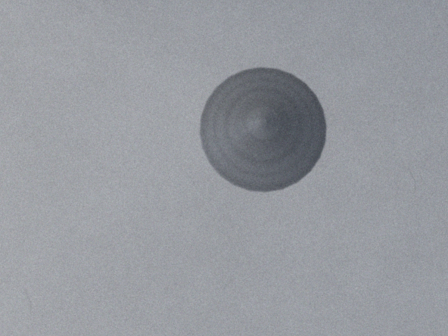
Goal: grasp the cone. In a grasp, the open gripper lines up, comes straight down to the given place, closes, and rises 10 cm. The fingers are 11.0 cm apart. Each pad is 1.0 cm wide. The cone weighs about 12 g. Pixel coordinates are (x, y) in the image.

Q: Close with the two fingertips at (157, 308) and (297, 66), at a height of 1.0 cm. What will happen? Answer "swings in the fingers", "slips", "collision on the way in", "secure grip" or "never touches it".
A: slips
